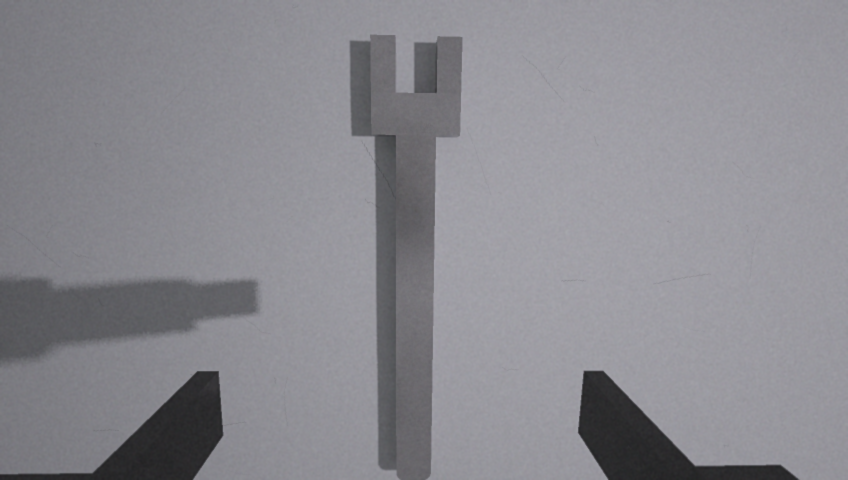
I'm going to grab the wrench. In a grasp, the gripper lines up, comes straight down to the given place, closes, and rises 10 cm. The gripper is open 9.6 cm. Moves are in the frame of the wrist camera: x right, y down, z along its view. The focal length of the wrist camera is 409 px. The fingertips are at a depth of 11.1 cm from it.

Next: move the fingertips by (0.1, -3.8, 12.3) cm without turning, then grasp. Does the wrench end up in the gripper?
Yes

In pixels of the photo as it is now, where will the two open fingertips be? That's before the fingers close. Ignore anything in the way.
(332, 248) and (500, 250)

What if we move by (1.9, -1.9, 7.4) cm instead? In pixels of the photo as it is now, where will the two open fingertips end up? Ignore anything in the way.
(345, 294) and (558, 295)

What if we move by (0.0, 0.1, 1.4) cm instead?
(245, 385) and (561, 384)

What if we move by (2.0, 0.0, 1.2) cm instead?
(311, 385) and (631, 384)
